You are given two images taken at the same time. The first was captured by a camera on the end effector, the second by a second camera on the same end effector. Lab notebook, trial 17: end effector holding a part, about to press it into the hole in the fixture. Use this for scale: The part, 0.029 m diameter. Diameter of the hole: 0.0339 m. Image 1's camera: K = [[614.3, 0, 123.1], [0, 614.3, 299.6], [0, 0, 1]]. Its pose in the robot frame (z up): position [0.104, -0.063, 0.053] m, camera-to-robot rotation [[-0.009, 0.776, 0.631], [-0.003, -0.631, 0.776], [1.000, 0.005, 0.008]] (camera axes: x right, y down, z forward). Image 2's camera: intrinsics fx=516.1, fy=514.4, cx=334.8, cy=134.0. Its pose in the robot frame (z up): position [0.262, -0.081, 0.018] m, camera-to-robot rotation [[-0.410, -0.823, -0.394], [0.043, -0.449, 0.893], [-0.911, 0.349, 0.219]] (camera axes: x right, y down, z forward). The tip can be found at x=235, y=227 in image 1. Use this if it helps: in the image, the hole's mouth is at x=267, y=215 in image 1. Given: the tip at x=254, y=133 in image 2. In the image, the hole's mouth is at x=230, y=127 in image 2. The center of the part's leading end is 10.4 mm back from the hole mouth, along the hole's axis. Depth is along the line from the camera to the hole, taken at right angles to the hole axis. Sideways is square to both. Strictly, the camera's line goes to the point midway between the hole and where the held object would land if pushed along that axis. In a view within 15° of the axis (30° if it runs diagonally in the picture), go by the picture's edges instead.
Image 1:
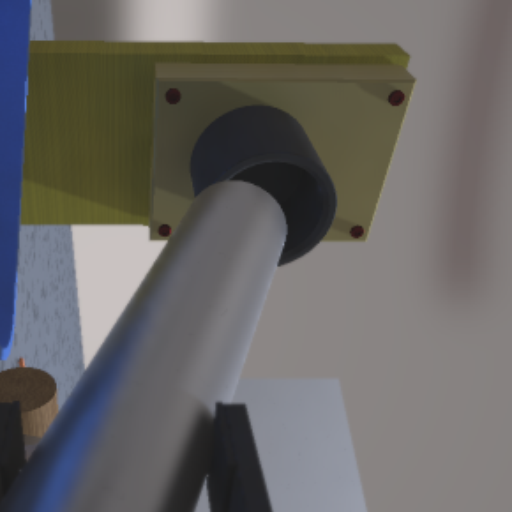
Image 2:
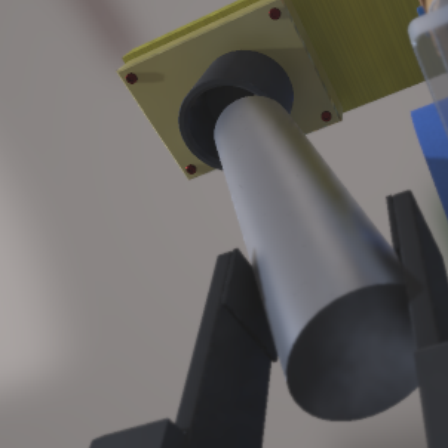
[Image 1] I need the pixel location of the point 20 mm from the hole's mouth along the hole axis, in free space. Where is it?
x=281, y=252
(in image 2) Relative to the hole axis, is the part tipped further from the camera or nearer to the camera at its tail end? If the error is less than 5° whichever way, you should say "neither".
nearer
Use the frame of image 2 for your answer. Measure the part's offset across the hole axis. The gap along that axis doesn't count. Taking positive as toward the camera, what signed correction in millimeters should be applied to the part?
-7.6 mm
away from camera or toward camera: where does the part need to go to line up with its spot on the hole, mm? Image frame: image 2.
away from camera, 7.6 mm
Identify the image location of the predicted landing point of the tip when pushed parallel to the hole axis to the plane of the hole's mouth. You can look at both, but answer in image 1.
x=230, y=208
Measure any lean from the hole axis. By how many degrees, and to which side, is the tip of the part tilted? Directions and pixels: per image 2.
16° to the left
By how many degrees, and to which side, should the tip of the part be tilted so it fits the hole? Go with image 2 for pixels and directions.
16° to the right
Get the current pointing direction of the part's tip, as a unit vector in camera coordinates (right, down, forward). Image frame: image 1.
[0.36, -0.55, 0.76]
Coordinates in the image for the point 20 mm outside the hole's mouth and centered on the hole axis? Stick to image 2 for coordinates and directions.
x=218, y=152
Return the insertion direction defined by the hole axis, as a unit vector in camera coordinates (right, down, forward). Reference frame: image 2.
[0.04, -0.45, 0.89]
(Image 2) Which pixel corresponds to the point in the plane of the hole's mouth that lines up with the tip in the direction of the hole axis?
x=259, y=121
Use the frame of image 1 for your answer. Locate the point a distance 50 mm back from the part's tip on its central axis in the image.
x=187, y=327
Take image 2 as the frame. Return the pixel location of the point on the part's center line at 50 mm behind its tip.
x=284, y=191
